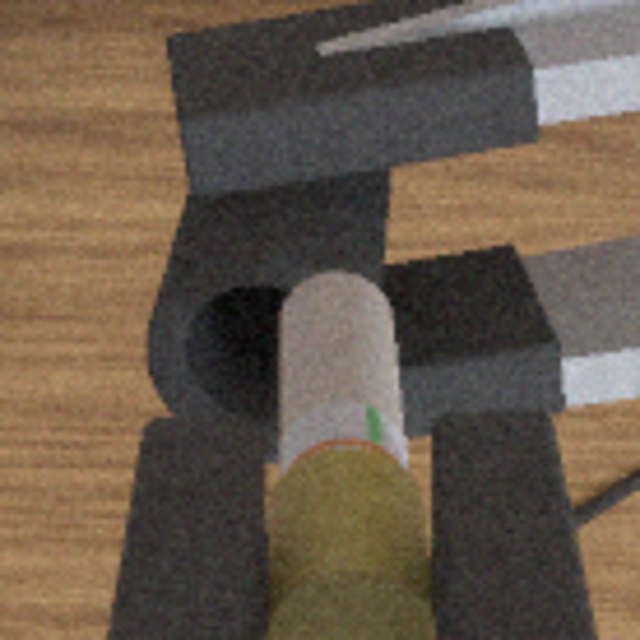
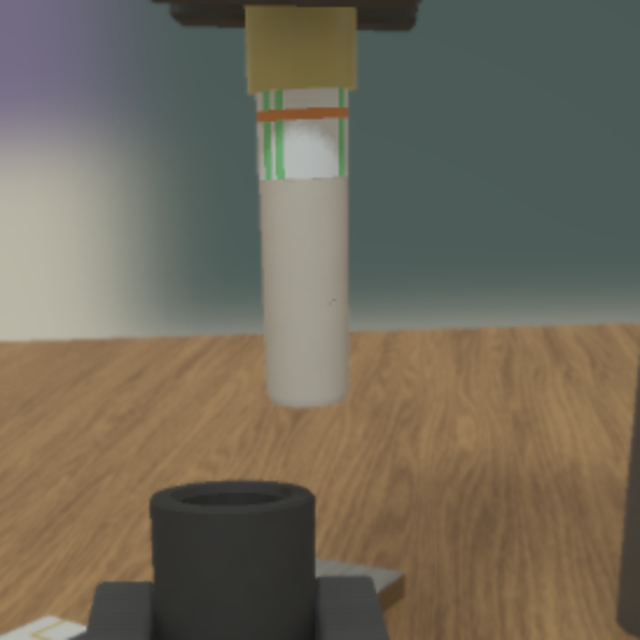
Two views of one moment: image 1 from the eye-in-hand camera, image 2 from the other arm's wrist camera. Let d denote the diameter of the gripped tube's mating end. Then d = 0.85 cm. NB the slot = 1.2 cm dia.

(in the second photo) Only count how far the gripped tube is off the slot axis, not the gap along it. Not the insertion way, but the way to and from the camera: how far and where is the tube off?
7.8 mm too close to the camera

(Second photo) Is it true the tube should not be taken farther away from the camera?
No

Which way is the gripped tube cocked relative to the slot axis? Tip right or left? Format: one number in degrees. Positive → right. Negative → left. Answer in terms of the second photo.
1

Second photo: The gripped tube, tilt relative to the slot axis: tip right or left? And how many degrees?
right, 1 degree

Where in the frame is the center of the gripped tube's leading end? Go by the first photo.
[336, 318]

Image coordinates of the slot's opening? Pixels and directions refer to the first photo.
[258, 357]

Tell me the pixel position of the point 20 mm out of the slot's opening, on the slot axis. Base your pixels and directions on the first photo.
[234, 479]

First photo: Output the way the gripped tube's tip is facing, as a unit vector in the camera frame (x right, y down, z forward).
[-0.03, -0.52, 0.85]

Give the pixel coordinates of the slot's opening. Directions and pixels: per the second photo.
[231, 493]

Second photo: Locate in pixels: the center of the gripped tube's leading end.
[307, 399]

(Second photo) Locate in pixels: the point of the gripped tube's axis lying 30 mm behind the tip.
[301, 75]

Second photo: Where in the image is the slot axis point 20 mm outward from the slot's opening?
[227, 308]

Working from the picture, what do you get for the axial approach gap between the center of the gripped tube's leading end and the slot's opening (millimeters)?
11.0 mm

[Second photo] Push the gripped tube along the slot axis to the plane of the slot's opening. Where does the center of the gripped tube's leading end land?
[308, 505]

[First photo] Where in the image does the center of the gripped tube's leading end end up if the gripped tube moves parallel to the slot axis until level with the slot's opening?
[344, 257]

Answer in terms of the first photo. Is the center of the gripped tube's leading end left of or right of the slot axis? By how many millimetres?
right, 5.4 mm
